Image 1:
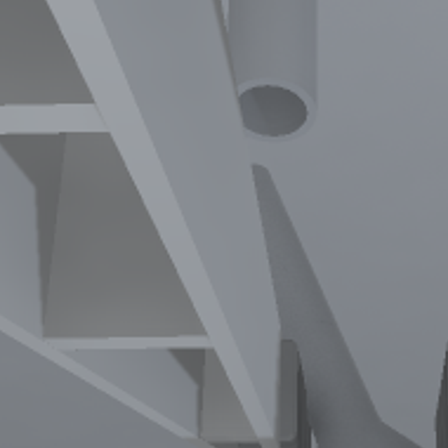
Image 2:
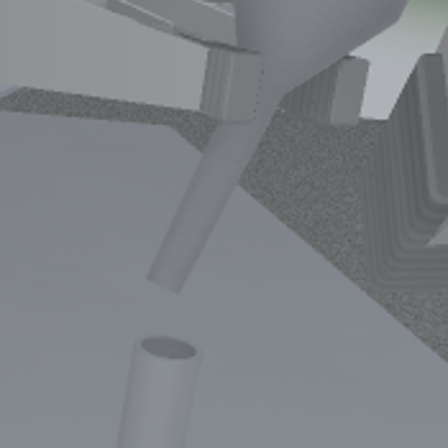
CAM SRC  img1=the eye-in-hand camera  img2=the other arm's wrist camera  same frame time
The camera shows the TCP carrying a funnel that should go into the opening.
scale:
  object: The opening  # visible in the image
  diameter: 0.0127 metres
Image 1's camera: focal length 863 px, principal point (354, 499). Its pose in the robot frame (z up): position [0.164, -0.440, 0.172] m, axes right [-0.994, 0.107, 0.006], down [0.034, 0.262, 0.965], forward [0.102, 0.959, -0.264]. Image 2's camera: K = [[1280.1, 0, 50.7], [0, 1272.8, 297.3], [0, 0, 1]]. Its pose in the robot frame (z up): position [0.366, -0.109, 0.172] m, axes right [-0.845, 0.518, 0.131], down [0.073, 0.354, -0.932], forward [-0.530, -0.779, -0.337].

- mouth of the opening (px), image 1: (270, 111)
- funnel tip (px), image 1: (246, 182)
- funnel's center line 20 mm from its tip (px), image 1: (286, 280)
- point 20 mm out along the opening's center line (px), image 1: (268, 212)
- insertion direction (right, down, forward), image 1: [-0.01, -0.96, 0.26]
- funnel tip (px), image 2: (162, 285)
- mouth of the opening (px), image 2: (168, 347)
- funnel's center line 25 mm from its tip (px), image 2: (212, 183)
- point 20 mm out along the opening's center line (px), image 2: (183, 264)
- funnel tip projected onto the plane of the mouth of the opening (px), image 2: (152, 346)
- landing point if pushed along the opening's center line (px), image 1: (248, 107)

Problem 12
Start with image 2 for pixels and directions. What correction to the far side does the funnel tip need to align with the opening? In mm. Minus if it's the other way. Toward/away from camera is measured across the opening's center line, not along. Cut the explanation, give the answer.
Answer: +1.1

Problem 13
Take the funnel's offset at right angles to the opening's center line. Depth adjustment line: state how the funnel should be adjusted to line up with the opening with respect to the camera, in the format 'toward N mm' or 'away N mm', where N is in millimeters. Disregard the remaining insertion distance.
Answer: away 1.1 mm

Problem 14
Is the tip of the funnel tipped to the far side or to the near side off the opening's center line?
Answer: near side

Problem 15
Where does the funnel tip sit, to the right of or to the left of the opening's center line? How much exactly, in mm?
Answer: 3.7 mm left

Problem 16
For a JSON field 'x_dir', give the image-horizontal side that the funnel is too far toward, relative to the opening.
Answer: left

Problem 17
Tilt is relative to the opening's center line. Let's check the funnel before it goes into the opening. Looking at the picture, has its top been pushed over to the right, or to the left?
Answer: Right

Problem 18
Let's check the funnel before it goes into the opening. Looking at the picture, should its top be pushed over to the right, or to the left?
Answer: Left

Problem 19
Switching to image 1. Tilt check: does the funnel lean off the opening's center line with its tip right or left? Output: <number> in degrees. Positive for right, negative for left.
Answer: -20

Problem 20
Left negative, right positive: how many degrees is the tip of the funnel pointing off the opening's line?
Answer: -20°
